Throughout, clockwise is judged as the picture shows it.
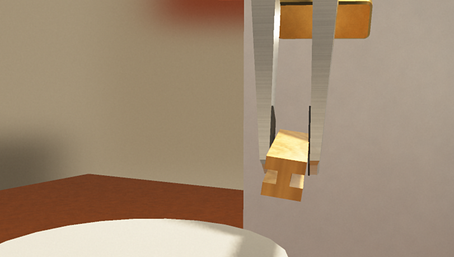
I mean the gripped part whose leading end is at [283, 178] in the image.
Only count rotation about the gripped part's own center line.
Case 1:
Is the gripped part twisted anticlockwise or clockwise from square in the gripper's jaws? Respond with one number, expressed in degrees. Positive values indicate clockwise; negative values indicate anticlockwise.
8
